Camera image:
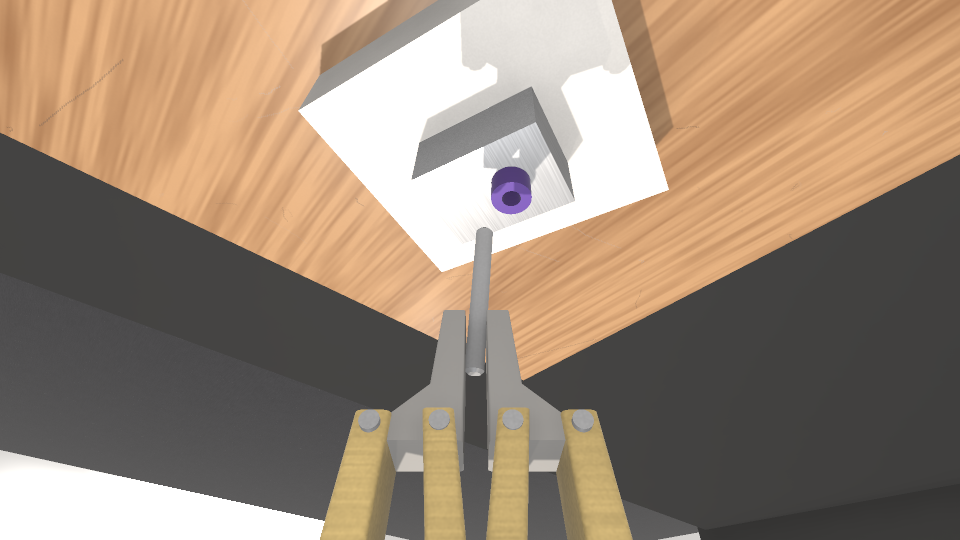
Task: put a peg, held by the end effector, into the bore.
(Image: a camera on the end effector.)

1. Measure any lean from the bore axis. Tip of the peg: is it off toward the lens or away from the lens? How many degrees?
Toward the lens, 12°

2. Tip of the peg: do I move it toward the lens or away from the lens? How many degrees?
Away from the lens, 12°

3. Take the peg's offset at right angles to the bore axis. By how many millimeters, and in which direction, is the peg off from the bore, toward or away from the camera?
1.0 mm away from the camera

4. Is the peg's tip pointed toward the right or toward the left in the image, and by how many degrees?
Toward the right, 3°

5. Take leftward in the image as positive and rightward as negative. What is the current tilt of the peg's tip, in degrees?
-3°

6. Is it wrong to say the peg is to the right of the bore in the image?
Yes

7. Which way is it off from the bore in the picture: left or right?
Left
